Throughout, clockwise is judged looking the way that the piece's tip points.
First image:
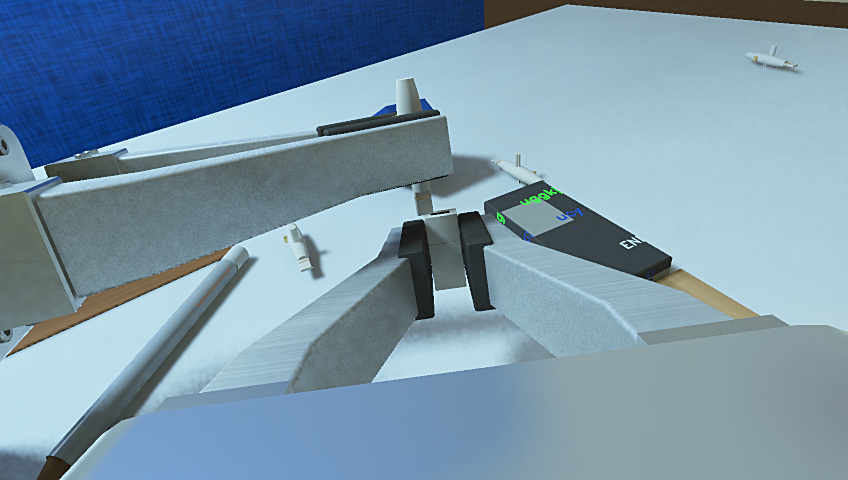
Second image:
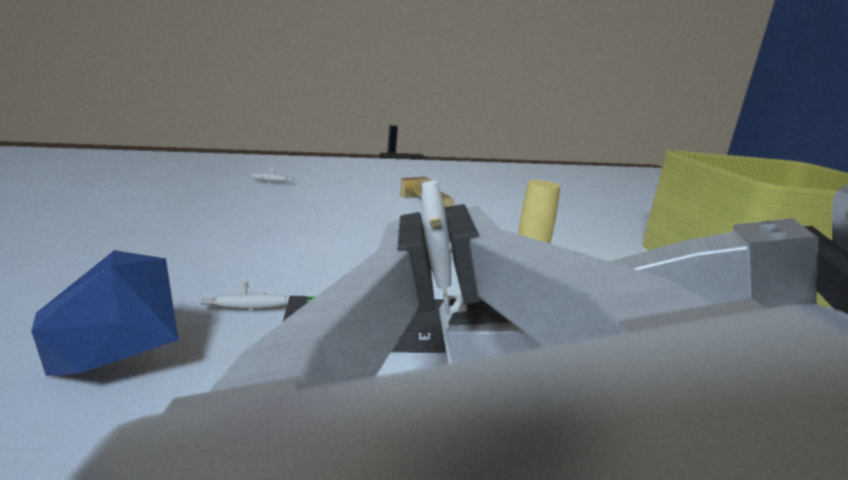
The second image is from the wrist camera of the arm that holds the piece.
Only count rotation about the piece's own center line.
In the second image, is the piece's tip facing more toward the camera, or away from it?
Away
